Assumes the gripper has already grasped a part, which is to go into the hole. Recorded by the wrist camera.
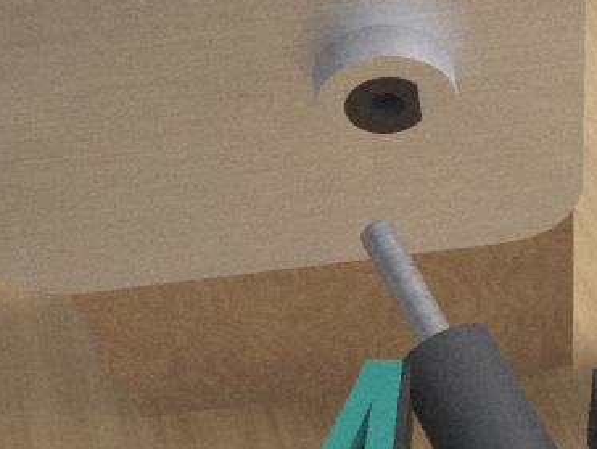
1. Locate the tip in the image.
(374, 228)

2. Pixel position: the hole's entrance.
(386, 105)

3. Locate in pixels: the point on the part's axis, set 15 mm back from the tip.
(431, 333)

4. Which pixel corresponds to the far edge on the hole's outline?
(387, 118)

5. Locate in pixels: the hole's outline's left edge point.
(367, 107)

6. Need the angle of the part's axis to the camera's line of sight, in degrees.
57

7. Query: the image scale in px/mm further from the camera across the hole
5.3

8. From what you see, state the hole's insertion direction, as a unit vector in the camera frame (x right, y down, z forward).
[-0.10, -0.81, 0.58]

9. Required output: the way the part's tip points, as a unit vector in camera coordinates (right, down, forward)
[-0.44, -0.74, 0.50]

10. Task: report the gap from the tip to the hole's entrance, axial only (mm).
22.7

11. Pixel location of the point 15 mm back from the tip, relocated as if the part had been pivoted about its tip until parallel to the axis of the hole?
(382, 344)

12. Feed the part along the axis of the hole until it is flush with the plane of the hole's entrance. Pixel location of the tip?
(363, 78)

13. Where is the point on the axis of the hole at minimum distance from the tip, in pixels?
(399, 253)

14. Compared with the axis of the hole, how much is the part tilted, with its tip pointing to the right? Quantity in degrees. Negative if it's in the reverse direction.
-20

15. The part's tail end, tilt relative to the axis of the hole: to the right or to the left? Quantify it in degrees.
20° right

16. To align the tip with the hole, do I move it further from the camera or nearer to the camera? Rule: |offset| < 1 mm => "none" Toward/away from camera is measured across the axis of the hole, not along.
Further

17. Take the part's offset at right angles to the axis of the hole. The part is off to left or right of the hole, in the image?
Left

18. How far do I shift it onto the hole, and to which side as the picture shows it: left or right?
2.5 mm to the right

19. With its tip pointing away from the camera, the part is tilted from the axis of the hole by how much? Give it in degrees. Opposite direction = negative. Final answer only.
-1

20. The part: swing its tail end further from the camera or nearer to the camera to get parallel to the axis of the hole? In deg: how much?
1° nearer
